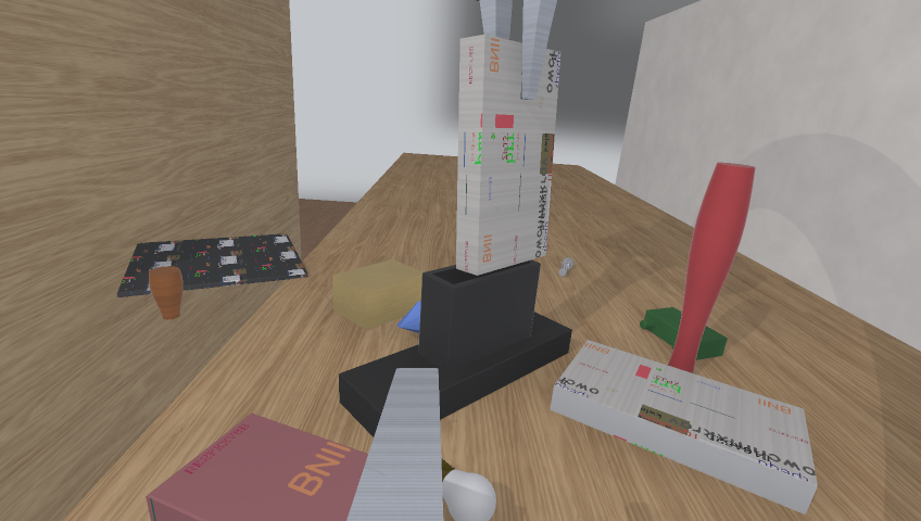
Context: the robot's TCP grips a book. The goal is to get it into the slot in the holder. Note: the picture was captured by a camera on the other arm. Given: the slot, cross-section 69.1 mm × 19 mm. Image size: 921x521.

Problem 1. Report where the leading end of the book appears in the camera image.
(503, 261)
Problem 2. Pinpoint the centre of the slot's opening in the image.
(484, 267)
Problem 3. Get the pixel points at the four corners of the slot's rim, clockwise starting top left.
(432, 273), (510, 254), (531, 262), (453, 284)
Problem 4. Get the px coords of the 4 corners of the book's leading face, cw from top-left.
(455, 268), (524, 250), (545, 255), (477, 275)
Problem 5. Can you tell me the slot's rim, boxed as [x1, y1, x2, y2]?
[432, 254, 531, 284]
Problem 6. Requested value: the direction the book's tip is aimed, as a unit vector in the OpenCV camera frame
[-0.02, 0.96, 0.27]
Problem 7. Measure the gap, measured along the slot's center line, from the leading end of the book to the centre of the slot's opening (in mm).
1.6 mm
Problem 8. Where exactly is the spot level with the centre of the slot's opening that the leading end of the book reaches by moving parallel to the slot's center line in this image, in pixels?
(503, 264)
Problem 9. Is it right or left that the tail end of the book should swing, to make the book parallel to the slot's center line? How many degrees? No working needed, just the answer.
Right, 3 degrees
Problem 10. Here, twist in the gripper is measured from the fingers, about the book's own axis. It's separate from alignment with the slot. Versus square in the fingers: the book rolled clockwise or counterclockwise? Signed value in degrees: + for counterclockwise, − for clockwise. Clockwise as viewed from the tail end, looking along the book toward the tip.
2
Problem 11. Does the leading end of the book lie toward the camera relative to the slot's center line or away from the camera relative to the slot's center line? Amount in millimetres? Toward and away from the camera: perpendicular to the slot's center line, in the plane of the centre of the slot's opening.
Away, 10.6 mm
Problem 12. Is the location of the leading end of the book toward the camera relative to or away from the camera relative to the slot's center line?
Away
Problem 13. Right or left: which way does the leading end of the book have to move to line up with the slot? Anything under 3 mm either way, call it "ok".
Left
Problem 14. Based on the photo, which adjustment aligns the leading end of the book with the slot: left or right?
Left
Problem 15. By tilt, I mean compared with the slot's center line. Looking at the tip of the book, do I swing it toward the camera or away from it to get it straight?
Away
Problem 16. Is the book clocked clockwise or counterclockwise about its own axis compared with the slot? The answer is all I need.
Counterclockwise
